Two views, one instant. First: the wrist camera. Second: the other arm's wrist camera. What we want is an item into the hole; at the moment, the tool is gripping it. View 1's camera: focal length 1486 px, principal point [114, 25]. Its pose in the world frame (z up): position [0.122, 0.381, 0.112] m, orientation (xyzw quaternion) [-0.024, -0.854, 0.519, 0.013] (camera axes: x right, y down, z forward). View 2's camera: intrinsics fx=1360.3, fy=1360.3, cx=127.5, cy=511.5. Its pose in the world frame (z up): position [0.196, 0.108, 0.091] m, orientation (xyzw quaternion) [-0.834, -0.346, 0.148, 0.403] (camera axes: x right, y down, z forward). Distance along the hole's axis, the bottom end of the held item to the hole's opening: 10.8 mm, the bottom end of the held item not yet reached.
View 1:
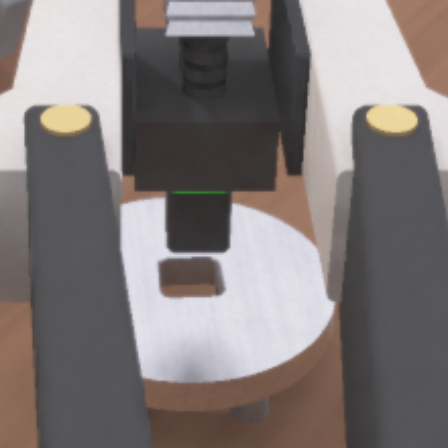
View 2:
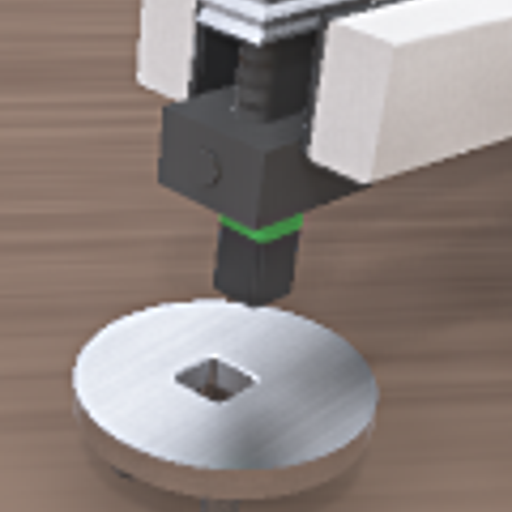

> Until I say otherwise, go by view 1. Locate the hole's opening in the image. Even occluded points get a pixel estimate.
[190, 276]

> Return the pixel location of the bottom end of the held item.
[196, 234]

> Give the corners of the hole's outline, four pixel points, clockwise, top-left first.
[156, 259], [218, 257], [225, 295], [161, 297]

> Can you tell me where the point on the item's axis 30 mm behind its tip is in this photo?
[204, 25]

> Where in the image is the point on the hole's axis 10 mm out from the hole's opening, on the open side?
[192, 213]

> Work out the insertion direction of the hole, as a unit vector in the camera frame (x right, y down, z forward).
[0.00, 0.89, 0.46]

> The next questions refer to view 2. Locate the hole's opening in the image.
[215, 378]

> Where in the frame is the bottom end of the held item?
[251, 290]

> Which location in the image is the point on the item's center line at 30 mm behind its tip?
[282, 54]

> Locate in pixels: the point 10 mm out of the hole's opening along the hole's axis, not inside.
[221, 311]

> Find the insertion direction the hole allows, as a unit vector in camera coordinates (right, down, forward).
[-0.03, 0.78, 0.63]

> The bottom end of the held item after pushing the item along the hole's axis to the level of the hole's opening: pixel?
[244, 362]

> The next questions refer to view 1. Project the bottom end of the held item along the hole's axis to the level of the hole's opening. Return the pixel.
[194, 304]

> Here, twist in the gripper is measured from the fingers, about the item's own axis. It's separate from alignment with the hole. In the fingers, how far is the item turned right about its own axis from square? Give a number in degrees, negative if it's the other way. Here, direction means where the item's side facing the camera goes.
0

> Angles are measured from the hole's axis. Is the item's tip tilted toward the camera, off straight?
No.

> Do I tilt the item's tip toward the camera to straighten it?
Yes.

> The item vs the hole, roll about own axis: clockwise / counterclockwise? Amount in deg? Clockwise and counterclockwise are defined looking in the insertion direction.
Clockwise, 3 deg

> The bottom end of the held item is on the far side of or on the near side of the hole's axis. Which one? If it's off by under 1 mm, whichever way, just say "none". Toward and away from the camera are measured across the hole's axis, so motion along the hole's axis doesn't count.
Near side

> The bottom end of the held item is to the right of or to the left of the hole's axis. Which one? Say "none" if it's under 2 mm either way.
none

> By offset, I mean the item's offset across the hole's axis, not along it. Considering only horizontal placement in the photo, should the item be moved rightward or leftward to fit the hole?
It should be moved leftward.

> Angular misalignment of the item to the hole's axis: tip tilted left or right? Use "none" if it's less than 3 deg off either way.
none

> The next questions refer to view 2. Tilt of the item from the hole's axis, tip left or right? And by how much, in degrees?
Left, 1 deg

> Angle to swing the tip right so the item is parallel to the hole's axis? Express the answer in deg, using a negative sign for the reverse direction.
+1
